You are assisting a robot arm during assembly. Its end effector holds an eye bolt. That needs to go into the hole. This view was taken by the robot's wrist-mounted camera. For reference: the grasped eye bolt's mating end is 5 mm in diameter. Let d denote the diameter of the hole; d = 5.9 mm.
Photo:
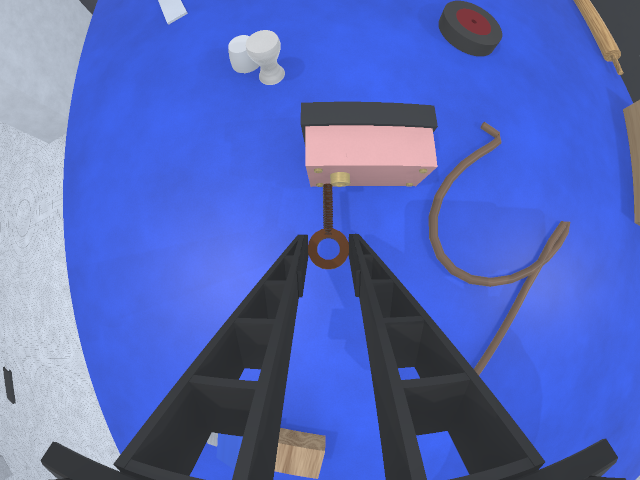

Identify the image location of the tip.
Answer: (327, 185)
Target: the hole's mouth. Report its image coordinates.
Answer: (340, 184)
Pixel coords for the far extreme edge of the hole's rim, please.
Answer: (340, 186)
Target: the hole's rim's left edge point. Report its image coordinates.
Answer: (334, 184)
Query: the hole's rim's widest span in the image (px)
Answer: 12 px
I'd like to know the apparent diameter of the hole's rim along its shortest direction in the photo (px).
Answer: 3 px
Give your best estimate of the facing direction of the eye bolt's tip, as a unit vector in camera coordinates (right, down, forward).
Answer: [-0.01, -0.98, 0.20]
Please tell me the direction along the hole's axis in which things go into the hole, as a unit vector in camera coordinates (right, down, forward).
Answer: [-0.02, -1.00, 0.08]
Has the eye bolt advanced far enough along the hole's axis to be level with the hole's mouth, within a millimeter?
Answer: Yes
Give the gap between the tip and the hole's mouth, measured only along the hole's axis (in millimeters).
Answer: 0.4 mm
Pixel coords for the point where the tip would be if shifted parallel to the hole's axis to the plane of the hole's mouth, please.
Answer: (327, 184)
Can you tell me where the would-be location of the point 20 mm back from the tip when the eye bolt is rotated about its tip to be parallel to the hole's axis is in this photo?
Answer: (328, 225)
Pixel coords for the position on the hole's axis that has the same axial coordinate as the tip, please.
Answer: (340, 185)
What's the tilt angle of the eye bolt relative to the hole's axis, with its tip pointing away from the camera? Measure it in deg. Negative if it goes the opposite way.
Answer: 7
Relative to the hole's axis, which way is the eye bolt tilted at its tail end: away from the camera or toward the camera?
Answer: Toward
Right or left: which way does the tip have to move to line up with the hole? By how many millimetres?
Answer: Right, 6.4 mm
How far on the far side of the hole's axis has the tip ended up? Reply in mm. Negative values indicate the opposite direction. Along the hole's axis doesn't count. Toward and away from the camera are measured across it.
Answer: -0.5
